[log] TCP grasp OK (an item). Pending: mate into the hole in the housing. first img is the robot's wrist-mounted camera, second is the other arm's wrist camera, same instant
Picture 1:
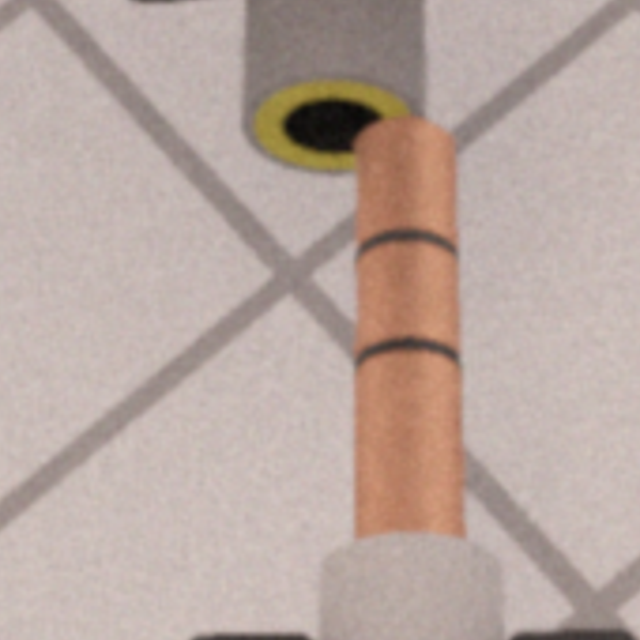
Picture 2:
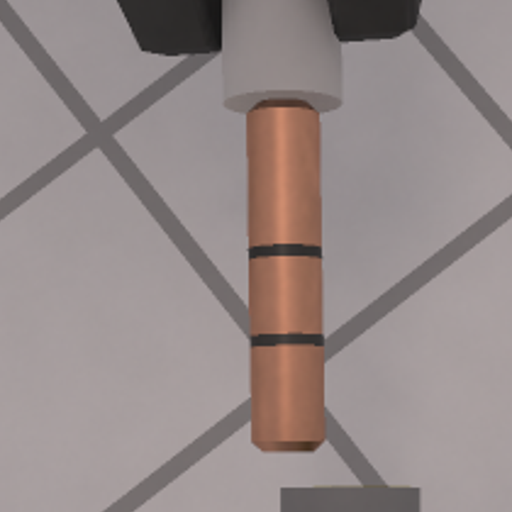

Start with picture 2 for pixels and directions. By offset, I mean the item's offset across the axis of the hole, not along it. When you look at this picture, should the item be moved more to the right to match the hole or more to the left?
right

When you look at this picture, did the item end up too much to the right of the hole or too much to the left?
left

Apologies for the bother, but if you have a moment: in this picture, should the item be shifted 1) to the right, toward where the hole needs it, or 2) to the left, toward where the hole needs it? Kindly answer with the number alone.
1

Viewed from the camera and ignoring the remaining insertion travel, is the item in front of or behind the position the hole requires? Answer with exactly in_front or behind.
in_front

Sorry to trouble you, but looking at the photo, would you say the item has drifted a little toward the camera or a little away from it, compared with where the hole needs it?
toward

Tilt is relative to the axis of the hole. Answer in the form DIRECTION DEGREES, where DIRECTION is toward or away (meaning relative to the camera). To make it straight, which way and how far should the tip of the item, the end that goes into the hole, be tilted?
toward 2
